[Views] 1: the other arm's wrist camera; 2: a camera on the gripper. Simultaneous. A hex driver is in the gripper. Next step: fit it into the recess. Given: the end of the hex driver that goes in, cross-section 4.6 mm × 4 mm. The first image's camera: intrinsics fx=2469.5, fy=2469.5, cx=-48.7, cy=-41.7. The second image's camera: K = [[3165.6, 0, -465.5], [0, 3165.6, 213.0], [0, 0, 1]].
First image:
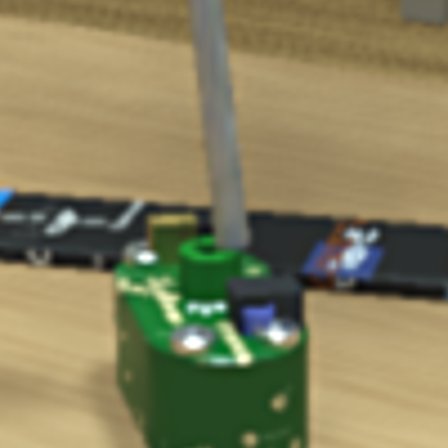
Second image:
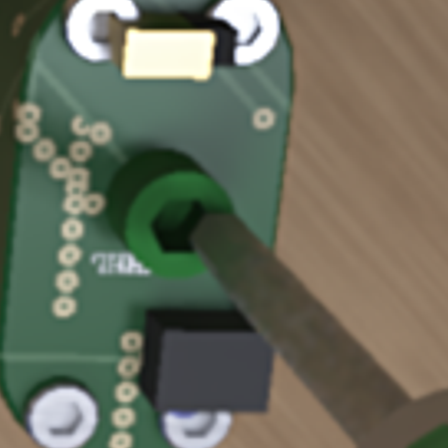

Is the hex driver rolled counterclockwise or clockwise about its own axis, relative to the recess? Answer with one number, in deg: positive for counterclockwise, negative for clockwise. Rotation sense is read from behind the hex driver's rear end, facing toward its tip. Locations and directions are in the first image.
0.2
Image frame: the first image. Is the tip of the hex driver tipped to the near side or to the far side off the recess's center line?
near side
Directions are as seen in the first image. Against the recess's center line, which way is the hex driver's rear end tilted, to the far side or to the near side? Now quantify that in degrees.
3.2 degrees to the far side
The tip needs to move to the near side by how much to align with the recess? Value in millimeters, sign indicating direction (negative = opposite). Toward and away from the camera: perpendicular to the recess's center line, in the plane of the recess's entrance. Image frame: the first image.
-0.2
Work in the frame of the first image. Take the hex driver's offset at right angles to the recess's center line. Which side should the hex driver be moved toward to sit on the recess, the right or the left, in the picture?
left
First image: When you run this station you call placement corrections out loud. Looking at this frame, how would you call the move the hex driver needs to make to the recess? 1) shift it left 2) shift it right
1
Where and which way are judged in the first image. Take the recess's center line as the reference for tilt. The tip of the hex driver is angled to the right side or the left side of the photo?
It is angled to the right side.
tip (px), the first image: (232, 246)
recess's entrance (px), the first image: (210, 248)
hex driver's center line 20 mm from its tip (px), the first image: (217, 106)
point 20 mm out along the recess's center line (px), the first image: (208, 110)
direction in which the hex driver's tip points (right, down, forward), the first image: [0.13, 0.98, 0.16]
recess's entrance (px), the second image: (181, 226)
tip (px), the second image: (218, 238)
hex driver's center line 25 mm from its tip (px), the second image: (295, 324)
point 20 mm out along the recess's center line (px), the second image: (258, 312)
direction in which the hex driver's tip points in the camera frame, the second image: [-0.01, -0.23, 0.97]
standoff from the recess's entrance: 0.4 mm
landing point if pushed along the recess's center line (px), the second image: (217, 236)
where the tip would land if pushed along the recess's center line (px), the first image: (232, 249)
